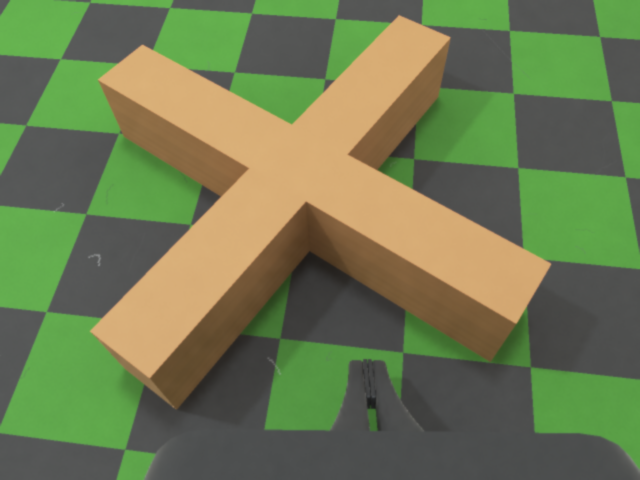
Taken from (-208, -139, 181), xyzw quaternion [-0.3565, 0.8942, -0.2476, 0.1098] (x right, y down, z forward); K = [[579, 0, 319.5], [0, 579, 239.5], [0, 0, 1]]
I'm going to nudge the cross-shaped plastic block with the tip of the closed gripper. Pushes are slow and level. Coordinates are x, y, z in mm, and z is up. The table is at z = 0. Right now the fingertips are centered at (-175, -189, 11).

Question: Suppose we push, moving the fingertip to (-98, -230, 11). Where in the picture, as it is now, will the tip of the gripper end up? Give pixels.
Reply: (285, 153)

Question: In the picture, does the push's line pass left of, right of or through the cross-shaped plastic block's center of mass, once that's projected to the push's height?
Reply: Through it

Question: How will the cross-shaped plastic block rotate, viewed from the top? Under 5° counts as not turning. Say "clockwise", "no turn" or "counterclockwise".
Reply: no turn
